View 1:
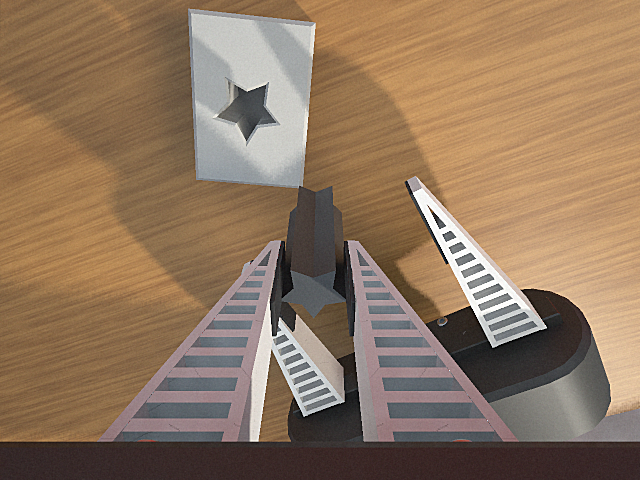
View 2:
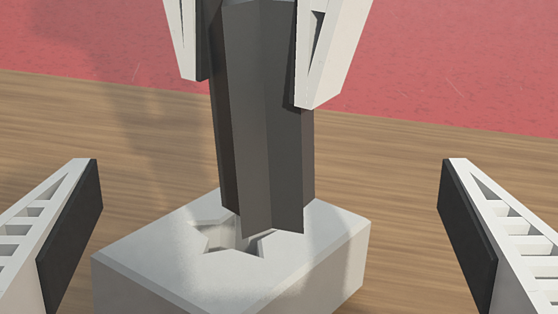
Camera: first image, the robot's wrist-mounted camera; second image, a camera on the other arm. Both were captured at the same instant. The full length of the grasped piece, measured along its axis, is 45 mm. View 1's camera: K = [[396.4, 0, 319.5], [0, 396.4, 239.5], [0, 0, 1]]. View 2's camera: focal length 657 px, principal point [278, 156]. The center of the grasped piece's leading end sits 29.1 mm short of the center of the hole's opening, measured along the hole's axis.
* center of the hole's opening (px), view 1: [246, 110]
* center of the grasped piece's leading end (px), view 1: [315, 205]
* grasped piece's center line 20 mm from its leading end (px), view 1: [314, 238]
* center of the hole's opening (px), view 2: [233, 232]
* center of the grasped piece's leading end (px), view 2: [269, 211]
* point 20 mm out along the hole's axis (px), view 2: [236, 165]
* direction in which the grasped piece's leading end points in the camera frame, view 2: [0.04, 0.84, 0.54]
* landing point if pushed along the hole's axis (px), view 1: [315, 179]

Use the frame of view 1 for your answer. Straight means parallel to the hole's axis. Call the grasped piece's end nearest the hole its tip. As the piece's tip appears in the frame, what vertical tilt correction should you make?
Tip tilted down

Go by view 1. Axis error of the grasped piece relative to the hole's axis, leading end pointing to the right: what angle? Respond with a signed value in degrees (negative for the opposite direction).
1

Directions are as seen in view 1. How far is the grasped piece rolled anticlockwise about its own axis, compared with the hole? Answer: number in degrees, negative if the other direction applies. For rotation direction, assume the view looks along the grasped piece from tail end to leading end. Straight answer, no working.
5

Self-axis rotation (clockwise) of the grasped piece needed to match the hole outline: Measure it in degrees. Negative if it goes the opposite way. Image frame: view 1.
5

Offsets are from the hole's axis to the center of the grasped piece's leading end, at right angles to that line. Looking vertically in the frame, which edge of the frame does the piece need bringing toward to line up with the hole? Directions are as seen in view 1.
The top edge

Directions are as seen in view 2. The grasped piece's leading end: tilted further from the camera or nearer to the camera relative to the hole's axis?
further

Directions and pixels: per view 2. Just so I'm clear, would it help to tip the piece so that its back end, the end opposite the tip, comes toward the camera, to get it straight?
No
